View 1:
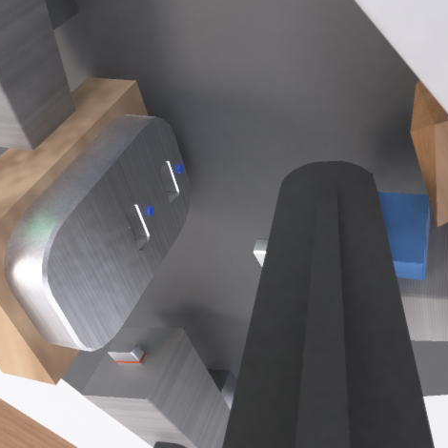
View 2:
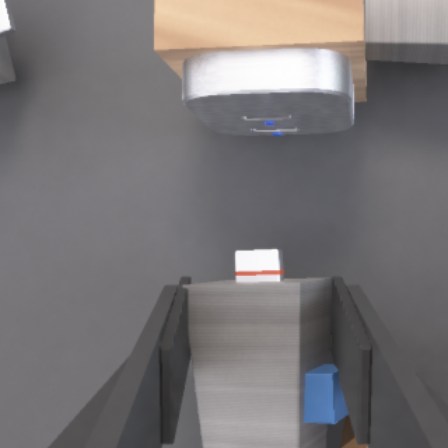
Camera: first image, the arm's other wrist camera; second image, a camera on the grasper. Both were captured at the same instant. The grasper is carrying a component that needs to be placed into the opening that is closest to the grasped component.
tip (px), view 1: (261, 255)
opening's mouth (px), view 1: (138, 227)
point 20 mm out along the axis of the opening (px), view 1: (226, 240)
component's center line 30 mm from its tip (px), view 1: (414, 270)
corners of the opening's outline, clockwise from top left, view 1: (135, 204), (149, 237), (140, 250), (126, 216)
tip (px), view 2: (258, 250)
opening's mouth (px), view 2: (266, 117)
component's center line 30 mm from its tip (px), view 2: (264, 399)
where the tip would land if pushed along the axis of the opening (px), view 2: (258, 116)
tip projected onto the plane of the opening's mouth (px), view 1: (137, 237)
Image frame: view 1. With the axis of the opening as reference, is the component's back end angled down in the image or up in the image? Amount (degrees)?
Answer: up, 3 deg
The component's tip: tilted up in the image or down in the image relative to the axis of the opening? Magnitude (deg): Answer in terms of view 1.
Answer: down, 3 deg
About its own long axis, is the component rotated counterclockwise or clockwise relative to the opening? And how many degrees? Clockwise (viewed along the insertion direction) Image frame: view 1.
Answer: counterclockwise, 14 deg
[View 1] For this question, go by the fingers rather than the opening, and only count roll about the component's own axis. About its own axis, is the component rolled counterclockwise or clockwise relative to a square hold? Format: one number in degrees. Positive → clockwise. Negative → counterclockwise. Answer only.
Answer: -23
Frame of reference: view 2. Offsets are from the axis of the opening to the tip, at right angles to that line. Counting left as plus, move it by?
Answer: -1.7 mm
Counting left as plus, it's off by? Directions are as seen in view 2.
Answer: 1.7 mm
